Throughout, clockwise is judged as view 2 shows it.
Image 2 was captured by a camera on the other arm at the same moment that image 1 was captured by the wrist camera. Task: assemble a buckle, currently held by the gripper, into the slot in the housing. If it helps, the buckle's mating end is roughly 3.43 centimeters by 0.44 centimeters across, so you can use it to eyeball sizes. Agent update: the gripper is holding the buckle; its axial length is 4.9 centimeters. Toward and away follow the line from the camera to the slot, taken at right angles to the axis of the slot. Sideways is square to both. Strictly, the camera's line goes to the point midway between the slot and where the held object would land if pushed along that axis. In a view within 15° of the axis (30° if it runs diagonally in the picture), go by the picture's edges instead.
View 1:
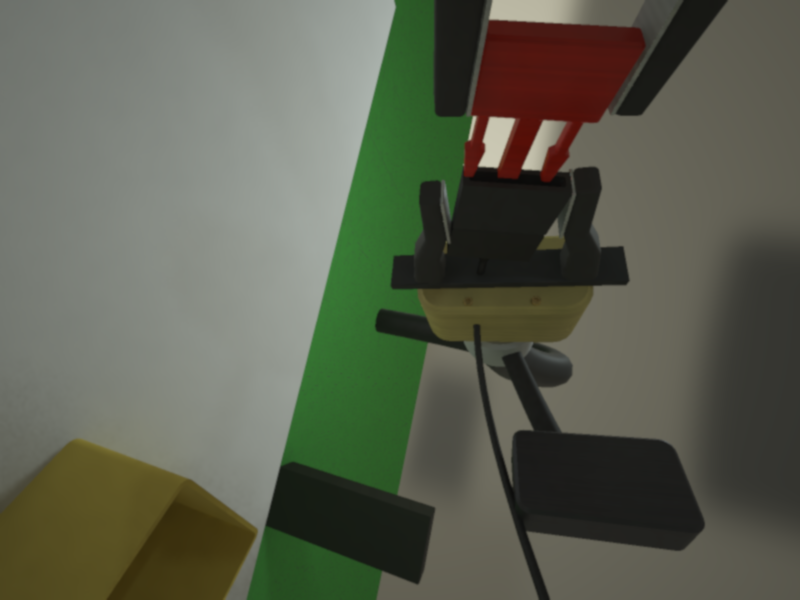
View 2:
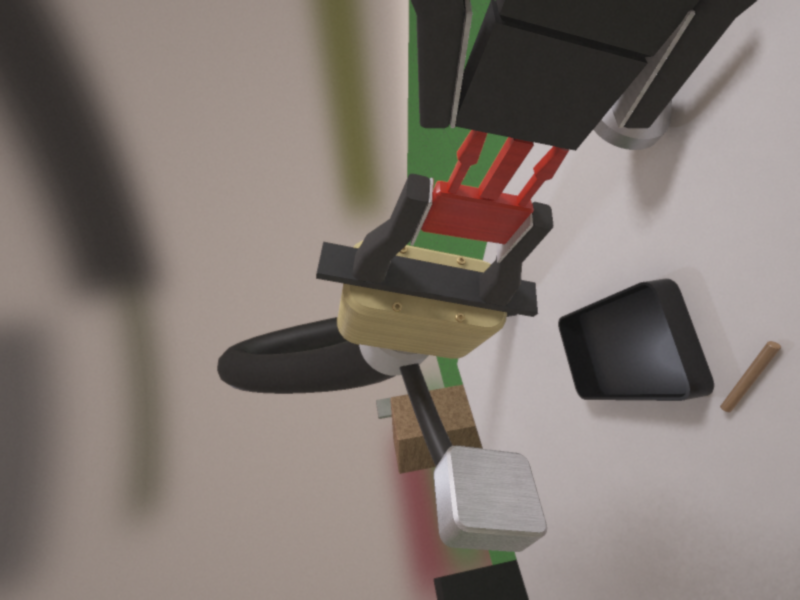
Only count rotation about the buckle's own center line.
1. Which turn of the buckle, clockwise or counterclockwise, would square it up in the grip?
clockwise

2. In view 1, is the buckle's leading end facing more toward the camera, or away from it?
away

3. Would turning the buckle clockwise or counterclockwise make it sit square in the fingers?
clockwise
